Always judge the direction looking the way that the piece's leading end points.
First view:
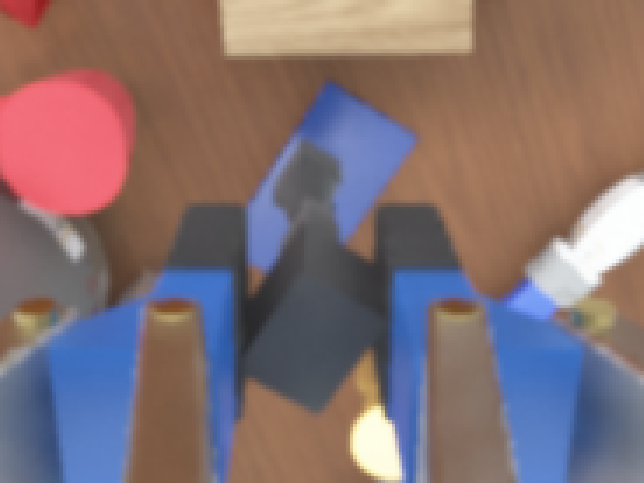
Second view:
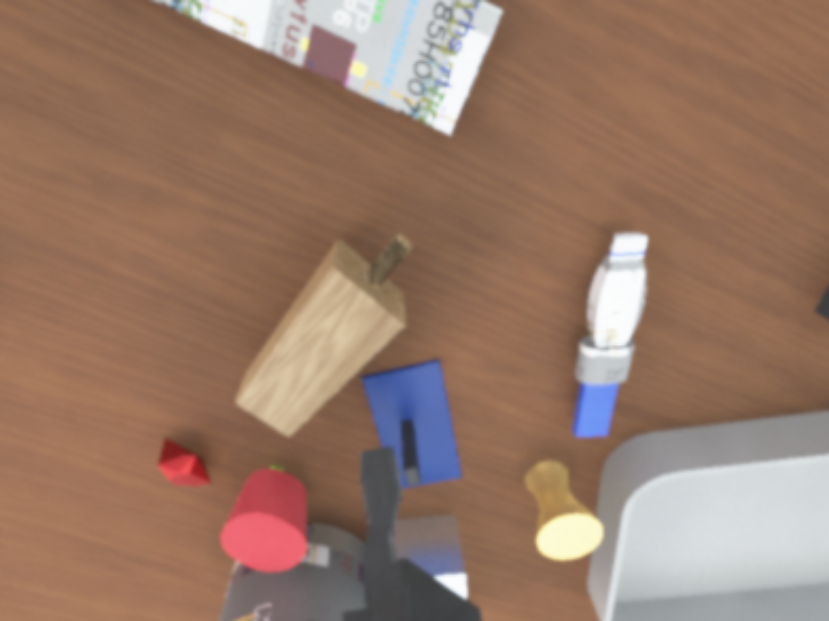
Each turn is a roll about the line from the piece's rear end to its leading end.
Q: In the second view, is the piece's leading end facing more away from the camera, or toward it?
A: away
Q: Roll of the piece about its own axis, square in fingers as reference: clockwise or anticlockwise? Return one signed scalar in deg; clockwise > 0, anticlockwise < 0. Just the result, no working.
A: 32
